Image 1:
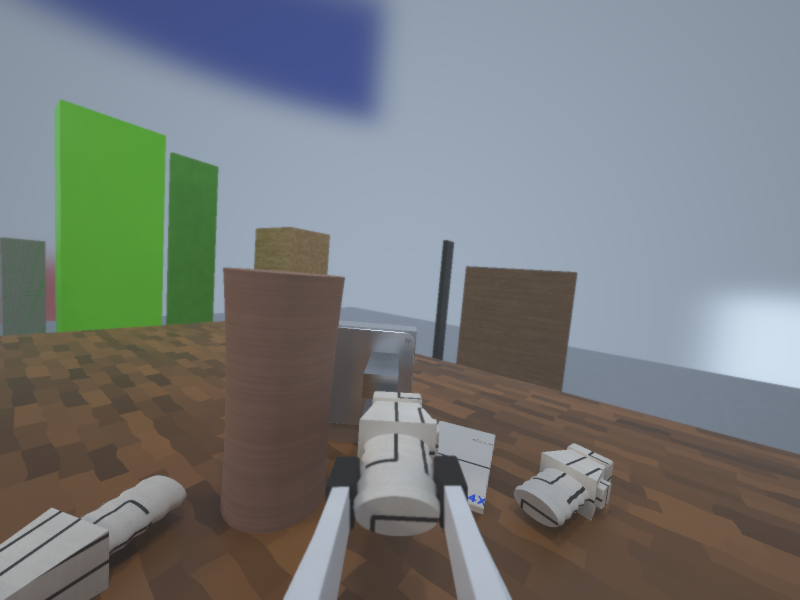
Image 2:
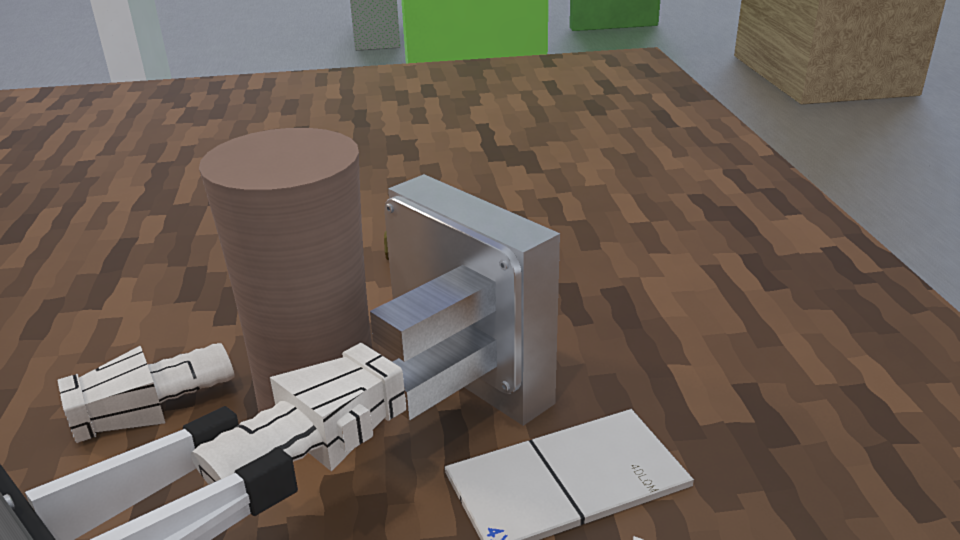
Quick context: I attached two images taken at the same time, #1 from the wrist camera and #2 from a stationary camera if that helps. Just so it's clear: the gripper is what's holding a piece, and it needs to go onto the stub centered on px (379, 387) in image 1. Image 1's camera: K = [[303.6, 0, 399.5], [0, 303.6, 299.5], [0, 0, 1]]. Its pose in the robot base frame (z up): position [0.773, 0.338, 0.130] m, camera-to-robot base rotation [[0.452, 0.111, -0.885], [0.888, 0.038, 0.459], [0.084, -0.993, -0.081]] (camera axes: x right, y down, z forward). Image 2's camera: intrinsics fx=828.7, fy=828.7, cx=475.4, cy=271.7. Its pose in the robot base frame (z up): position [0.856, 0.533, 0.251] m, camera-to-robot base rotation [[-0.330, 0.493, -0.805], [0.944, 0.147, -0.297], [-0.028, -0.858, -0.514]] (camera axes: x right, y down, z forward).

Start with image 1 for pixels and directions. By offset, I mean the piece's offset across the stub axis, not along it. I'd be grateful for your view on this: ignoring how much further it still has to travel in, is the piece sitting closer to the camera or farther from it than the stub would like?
farther
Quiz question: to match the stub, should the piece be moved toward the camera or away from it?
Toward it
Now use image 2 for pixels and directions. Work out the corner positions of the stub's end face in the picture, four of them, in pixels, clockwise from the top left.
(369, 311), (401, 331), (404, 362), (373, 341)
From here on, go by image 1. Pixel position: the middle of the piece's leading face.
(396, 410)
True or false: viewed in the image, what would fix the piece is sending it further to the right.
False
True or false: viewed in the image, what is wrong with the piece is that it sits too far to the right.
True
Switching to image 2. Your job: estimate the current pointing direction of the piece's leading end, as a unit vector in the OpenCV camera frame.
[0.71, -0.37, 0.59]
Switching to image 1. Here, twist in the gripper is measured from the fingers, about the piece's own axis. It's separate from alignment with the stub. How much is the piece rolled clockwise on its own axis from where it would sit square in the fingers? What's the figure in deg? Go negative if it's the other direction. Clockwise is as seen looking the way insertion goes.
4
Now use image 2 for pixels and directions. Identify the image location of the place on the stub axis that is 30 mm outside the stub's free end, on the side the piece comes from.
(322, 370)
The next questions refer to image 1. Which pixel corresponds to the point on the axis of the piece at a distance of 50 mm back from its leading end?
(396, 468)
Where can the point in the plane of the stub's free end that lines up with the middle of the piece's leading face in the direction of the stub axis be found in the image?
(396, 402)
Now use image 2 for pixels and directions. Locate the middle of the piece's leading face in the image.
(383, 376)
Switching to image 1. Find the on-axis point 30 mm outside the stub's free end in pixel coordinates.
(375, 410)
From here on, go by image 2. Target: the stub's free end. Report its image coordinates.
(386, 336)
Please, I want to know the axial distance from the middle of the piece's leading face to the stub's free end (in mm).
10.5 mm
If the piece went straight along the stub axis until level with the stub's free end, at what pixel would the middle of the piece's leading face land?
(405, 363)
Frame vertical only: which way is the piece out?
Toward the bottom
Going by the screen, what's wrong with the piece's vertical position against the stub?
It's low
